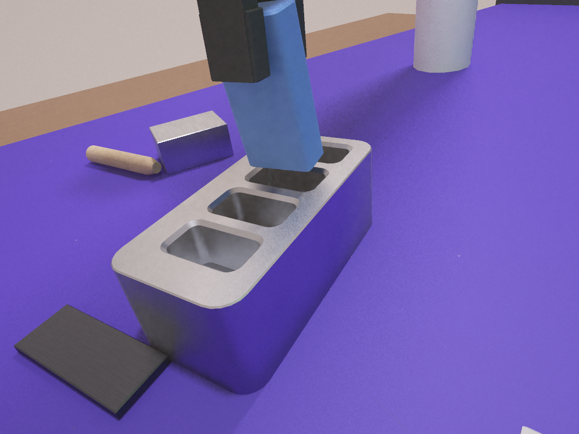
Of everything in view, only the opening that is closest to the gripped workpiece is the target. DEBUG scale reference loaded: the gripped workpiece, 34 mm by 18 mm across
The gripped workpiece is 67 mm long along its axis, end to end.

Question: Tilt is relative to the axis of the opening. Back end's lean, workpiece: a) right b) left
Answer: b
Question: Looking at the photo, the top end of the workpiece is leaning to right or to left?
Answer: left
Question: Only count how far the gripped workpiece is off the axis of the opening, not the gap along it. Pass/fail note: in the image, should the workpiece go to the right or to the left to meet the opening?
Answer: To the left
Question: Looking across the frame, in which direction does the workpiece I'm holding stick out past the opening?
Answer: To the right.
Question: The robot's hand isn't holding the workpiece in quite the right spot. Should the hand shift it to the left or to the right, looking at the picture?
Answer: It should shift it to the left.
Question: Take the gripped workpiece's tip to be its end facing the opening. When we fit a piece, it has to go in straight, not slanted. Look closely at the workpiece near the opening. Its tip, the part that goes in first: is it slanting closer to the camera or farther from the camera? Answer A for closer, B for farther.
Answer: B
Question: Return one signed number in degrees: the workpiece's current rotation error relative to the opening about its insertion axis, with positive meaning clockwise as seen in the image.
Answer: -2.8
